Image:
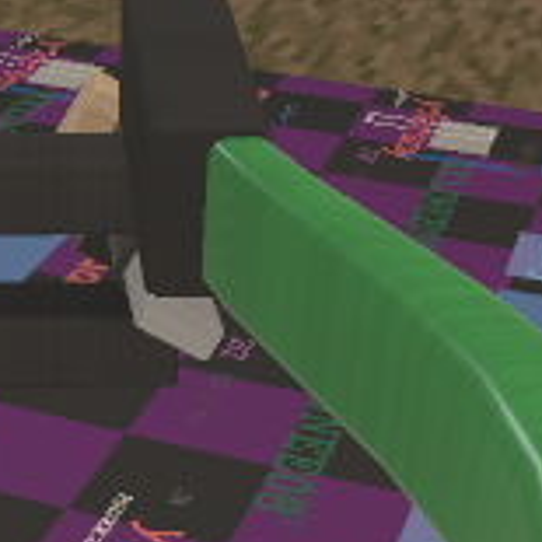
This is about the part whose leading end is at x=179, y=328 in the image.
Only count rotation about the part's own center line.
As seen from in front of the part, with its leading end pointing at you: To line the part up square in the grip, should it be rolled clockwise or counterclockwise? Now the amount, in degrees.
30° counterclockwise
